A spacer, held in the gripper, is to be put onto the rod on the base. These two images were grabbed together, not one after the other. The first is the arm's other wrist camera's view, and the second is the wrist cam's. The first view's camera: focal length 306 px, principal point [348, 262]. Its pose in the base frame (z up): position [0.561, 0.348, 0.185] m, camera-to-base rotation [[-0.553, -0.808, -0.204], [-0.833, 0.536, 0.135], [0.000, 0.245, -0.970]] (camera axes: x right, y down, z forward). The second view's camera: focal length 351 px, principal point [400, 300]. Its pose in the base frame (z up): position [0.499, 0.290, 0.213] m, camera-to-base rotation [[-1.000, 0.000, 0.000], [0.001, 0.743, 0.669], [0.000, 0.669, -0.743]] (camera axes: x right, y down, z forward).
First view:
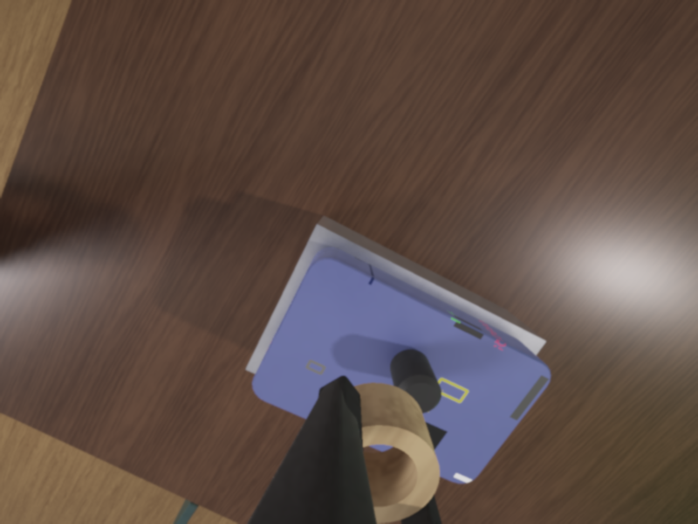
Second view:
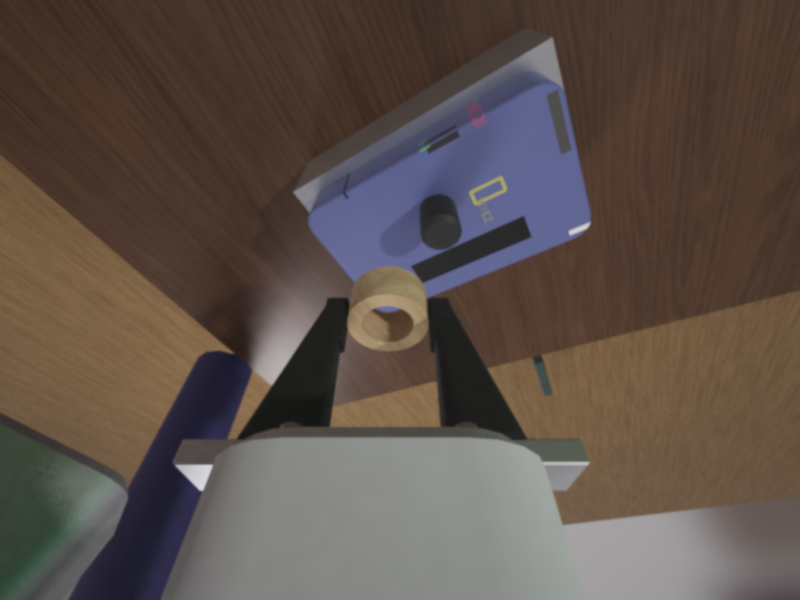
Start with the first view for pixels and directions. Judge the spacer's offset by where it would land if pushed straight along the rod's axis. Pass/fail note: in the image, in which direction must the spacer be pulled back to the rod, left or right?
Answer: Right

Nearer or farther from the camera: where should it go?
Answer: farther

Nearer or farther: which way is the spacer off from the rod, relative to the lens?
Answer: Nearer

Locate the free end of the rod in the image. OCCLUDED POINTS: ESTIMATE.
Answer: [420, 398]

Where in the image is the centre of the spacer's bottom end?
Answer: [373, 426]

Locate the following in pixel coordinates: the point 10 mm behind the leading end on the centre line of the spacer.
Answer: [376, 457]

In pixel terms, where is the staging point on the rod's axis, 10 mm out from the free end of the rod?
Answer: [426, 418]

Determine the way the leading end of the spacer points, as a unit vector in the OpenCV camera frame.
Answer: [0.00, -0.25, 0.97]

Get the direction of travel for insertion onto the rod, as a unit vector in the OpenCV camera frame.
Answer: [0.00, -0.25, 0.97]

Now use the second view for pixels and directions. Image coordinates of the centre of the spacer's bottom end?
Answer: [389, 296]

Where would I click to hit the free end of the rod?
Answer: [441, 235]

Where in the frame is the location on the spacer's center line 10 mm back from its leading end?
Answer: [388, 314]

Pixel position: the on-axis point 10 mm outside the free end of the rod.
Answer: [443, 248]

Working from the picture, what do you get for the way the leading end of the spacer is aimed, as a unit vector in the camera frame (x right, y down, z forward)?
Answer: [0.00, -0.67, 0.74]

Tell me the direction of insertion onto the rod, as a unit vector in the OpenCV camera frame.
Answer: [0.00, -0.67, 0.74]

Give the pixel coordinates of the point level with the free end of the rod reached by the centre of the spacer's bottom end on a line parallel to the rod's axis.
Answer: [390, 254]

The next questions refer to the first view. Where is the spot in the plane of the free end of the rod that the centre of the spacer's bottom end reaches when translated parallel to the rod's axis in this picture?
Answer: [367, 368]
